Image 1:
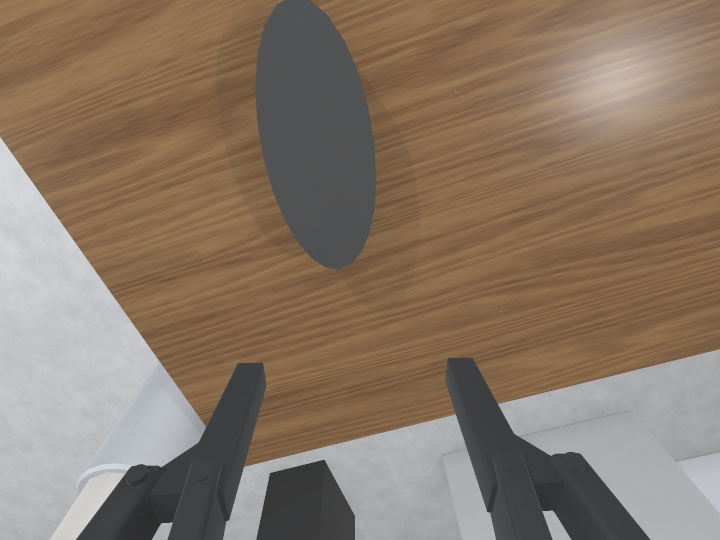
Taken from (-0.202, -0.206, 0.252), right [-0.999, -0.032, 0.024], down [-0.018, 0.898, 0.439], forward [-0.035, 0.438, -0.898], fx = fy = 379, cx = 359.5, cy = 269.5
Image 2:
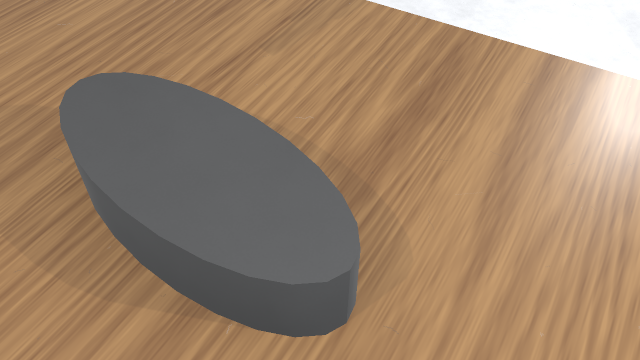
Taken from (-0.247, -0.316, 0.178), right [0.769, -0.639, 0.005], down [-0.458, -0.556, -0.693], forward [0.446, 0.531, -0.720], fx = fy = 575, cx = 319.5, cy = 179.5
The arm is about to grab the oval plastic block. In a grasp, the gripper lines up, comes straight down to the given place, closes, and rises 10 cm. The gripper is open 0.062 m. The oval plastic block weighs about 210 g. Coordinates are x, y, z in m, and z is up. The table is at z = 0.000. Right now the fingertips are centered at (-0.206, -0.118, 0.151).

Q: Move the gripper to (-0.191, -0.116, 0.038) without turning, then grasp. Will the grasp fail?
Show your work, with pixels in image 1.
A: Open fingertips: (278, 249) and (379, 247)
Their height above the table: 0.038 m
Way in: clear.
Between the pads: nothing. They close 0.006 m short of it.
Answer: Yes.

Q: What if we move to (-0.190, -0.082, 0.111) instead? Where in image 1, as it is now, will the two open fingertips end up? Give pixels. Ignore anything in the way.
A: (253, 374) and (383, 371)

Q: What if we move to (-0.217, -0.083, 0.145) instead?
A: (301, 430) and (456, 426)

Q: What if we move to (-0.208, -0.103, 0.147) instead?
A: (275, 396) and (443, 392)

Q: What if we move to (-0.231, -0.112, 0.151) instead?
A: (337, 388) and (512, 384)
